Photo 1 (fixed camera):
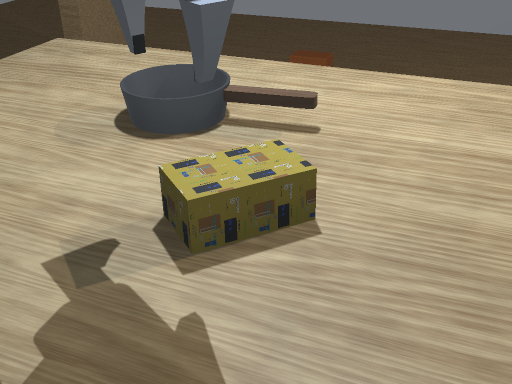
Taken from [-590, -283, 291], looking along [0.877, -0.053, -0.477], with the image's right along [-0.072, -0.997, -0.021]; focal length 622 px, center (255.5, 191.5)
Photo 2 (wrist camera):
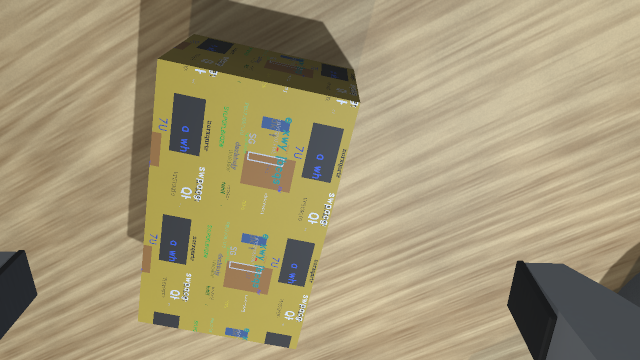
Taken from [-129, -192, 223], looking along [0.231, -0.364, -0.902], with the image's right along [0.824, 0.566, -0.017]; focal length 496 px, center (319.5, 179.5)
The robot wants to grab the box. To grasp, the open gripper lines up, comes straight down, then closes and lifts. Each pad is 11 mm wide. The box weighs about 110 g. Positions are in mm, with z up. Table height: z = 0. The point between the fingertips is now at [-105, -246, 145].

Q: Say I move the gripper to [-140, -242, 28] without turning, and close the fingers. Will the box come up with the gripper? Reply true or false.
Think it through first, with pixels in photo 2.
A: Open fingertips: [112, 41] and [351, 45]
Their height above the table: 28 mm
Way in: clear.
The fingers overlap it by 23 mm from their tips.
They meet a corner or a slope.
That's too steep for friction to hold.
Answer: false

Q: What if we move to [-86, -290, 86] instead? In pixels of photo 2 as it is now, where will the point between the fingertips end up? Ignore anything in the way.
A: [268, 284]

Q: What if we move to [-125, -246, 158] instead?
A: [157, 273]

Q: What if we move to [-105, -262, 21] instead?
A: [281, 126]

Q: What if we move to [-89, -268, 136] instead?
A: [283, 350]

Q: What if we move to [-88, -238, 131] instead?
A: [363, 253]
